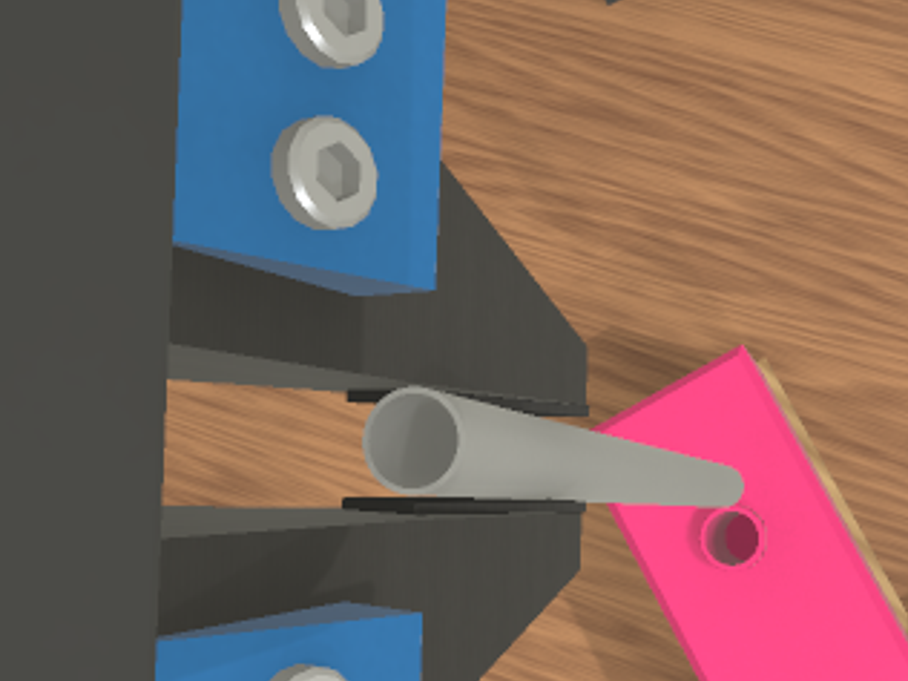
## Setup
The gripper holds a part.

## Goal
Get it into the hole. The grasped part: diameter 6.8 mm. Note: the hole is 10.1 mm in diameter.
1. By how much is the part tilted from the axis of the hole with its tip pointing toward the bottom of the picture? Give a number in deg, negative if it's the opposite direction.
-0.6
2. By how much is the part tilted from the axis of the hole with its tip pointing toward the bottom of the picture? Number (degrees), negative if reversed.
-0.6
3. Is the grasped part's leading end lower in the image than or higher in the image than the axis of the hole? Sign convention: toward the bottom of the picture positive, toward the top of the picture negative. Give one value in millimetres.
-9
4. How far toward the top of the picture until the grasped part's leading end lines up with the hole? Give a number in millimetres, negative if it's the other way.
-9
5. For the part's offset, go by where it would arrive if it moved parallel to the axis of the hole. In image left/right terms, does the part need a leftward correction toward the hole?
Yes
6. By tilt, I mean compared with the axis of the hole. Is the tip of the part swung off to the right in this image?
Yes.
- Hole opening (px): (731, 538)
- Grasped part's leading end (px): (722, 486)
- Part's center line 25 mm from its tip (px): (694, 482)
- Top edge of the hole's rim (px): (731, 511)
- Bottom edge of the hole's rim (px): (731, 565)
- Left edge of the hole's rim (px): (704, 538)
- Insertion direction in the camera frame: [0.16, 0.06, 0.99]
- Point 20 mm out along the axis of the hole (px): (717, 539)
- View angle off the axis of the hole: 6.8°
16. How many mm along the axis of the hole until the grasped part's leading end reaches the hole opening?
Unclear from nearly end-on: roughly 16 to 39 mm. A look from the side would settle it.
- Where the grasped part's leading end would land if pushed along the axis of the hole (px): (741, 491)
